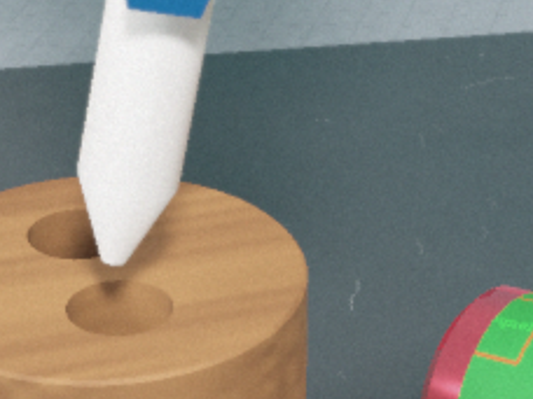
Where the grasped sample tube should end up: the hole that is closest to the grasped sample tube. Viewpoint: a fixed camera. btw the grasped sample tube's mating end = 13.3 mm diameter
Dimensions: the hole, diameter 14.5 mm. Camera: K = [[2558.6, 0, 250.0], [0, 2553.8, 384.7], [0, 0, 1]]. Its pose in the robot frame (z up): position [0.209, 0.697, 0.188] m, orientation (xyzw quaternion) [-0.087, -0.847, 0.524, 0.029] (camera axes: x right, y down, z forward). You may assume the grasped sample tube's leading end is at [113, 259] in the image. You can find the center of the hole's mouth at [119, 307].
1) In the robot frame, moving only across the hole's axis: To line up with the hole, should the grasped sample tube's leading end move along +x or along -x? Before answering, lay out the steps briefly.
Move right ≈ 0.5 mm, along [-0.99, 0.12, -0.03]
Move to the far side ≈ 0.8 mm, along [-0.12, -0.99, 0.11]
x: 0.5 × -0.99 + 0.8 × -0.12 = -0.6 mm
Answer: -x
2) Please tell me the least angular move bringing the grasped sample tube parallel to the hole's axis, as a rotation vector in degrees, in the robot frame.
[-3, 12, -1]
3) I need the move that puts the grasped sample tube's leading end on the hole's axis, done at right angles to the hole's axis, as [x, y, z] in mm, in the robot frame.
[-0.6, -0.8, 0.1]
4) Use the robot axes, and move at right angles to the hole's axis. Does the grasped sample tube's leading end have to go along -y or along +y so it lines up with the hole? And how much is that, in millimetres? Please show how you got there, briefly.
Move right ≈ 0.5 mm, along [-0.99, 0.12, -0.03]
Move to the far side ≈ 0.8 mm, along [-0.12, -0.99, 0.11]
y: 0.5 × 0.12 + 0.8 × -0.99 = -0.7 mm
Answer: -y, 0.7 mm
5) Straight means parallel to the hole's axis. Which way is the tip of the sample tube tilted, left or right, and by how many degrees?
Left, 11 degrees
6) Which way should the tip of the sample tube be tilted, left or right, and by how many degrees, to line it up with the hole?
Right, 11 degrees
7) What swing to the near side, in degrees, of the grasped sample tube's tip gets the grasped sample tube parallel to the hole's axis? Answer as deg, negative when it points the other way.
-4
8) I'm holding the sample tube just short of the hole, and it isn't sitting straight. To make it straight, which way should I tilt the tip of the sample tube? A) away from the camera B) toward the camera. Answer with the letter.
A
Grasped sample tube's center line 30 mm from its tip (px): [151, 49]
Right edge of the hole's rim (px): [173, 305]
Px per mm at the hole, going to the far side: 3.8
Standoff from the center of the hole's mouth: 8.0 mm
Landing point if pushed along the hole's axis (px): [115, 311]
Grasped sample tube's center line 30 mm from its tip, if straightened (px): [105, 53]
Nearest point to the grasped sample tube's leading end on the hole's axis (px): [117, 256]
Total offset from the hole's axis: 1.0 mm
